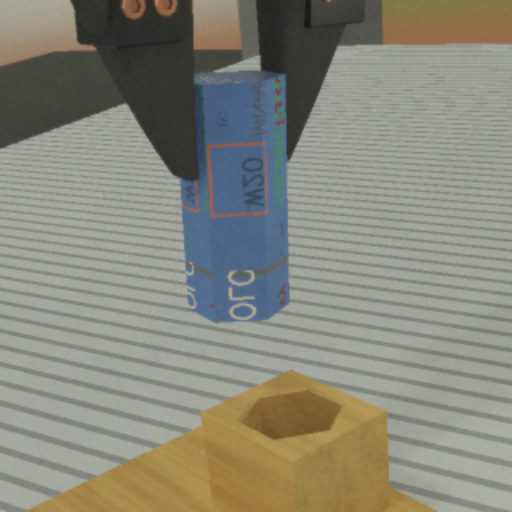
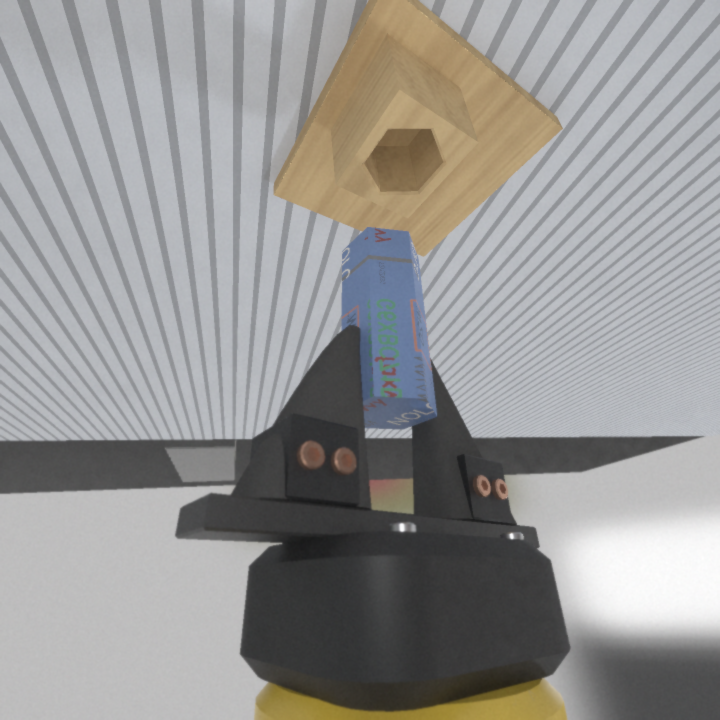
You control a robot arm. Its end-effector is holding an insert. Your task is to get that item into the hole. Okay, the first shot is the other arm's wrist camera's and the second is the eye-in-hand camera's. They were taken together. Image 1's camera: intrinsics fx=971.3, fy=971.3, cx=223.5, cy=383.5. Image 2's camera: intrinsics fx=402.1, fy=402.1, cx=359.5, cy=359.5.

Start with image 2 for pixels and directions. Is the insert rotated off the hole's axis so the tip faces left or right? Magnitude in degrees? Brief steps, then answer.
Tip at (380, 254)
50 mm back along its center line: (388, 383)
If it were straight, that would be at (399, 385)
The difference has a component of 9.9 px left
At about 3.4 px/mm, that's 9.9 / 3.4 = 2.9 mm
Its tail end leans asin(2.9 / 50) = 3° that way, so its tip points right
Answer: 3 deg right
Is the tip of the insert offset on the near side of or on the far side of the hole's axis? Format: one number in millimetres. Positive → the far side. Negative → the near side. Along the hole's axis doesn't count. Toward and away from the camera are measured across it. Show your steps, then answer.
Image 2: tip at (380, 254), hole at (404, 164)
Image 1: tip at (238, 306), hole at (291, 411)
Let g be the gap along the axis, d the offset away from image 2's camera, and s the offset to the right in image 2
s ≈ -13.2 mm
In image 2 it looks 25.9 mm out along the axis: 0.63 g + 0.78 d + 0.05 s = 25.9
In image 1 it looks 29.8 mm out along the axis: 0.87 g + 0.05 d - 0.49 s = 29.8
Solving: g = 26.1 mm, d = 13.0 mm
Answer: 13.0
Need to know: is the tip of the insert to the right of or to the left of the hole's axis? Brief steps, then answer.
Tip at (380, 254), hole at (404, 164)
Gap along the axis ≈ 26.0 mm
Pushed straight in, it lands at (373, 202)
Its miss has a component of 36.8 px left
Scale that way ≈ 2.78 px/mm
Offset = 36.8 / 2.78 = 13.2 mm
Answer: Left
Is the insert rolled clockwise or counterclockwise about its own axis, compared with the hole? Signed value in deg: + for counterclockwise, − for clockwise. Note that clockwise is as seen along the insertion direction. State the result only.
-6
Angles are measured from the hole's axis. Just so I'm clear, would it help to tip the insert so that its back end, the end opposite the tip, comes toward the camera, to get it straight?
No
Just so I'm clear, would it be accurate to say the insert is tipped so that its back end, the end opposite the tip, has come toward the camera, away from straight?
Yes
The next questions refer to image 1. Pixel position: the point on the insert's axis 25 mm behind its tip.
(235, 215)
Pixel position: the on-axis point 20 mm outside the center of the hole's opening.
(285, 344)
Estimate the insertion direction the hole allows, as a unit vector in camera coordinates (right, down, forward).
[0.11, 0.88, 0.46]
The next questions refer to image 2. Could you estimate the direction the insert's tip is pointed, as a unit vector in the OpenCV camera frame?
[-0.02, -0.87, 0.49]
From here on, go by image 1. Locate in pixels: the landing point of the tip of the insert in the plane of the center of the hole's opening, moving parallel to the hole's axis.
(248, 390)
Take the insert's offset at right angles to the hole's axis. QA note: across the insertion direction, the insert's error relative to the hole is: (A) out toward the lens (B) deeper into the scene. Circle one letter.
B
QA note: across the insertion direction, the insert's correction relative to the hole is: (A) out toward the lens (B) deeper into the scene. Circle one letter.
A
